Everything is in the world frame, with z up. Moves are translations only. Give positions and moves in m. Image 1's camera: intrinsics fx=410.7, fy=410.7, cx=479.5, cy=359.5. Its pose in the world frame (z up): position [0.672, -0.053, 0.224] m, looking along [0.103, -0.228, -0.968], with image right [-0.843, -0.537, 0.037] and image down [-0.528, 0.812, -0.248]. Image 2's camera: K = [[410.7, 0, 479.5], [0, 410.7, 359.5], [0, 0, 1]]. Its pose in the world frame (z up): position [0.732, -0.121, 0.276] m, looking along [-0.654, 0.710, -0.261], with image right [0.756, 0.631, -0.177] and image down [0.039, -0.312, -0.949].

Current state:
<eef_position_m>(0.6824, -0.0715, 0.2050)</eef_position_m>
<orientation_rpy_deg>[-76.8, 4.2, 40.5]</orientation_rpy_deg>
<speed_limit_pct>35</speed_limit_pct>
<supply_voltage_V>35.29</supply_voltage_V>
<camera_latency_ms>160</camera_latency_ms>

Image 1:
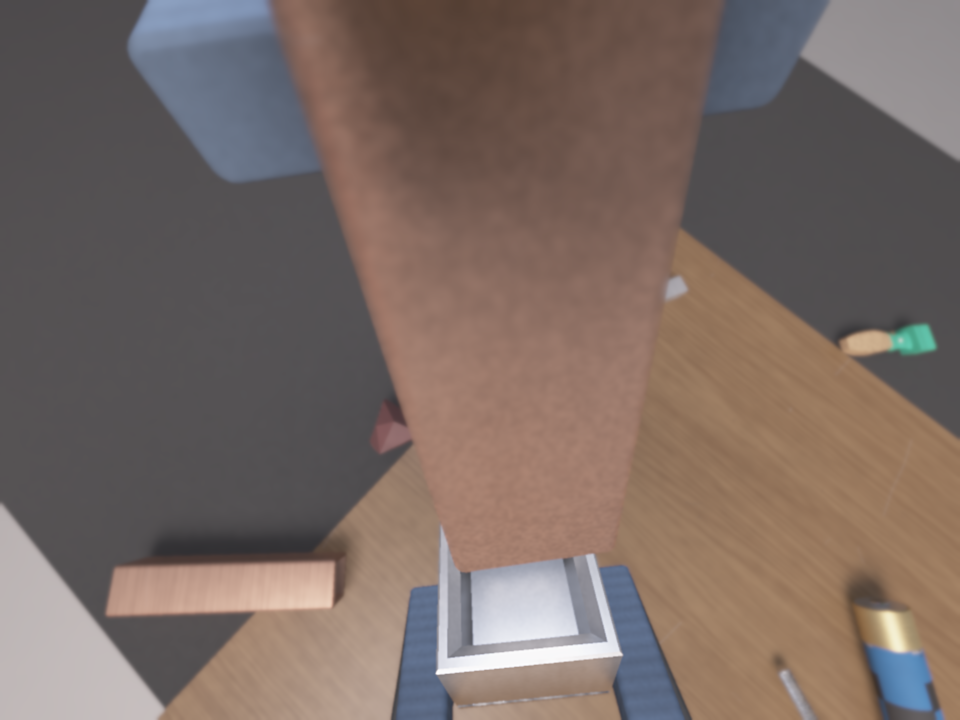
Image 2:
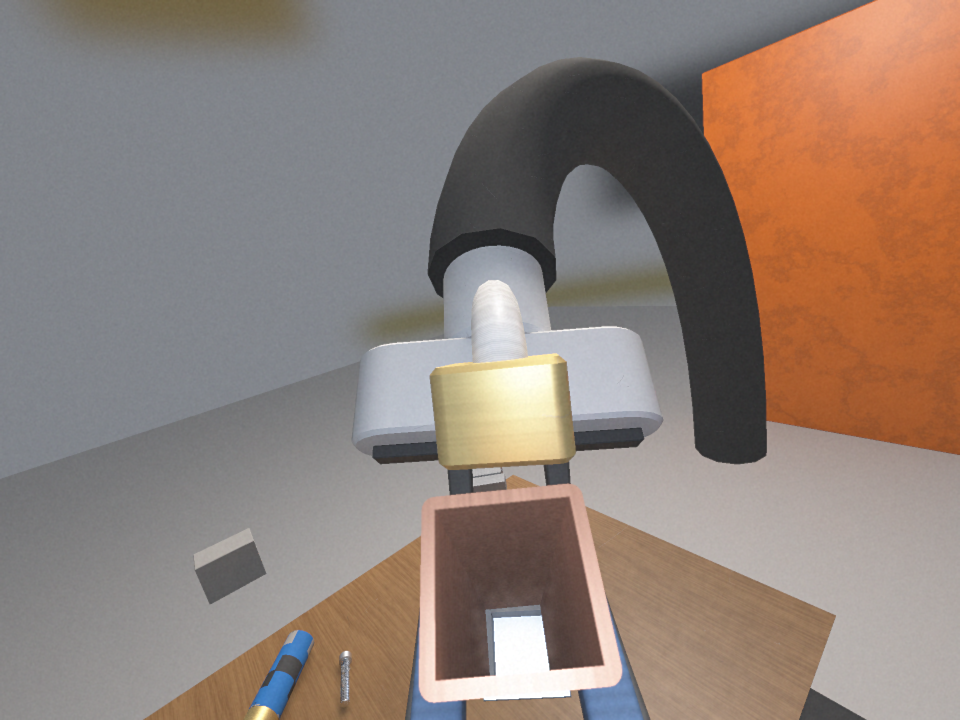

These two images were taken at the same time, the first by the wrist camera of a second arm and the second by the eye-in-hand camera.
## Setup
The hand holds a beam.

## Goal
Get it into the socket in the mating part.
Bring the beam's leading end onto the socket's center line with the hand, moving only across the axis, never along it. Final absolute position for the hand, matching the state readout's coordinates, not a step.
(0.6841, -0.0703, 0.2047)
